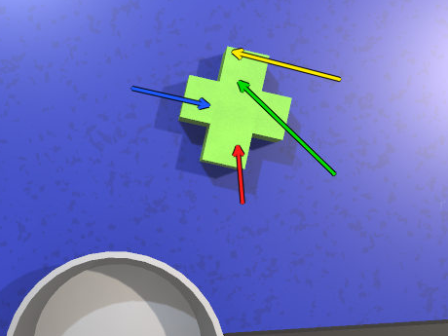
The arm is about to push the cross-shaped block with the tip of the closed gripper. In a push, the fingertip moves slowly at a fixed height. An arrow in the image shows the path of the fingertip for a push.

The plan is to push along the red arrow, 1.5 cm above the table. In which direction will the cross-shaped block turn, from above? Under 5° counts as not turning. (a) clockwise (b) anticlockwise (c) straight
c

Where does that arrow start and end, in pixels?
From (242, 202) to (237, 146)
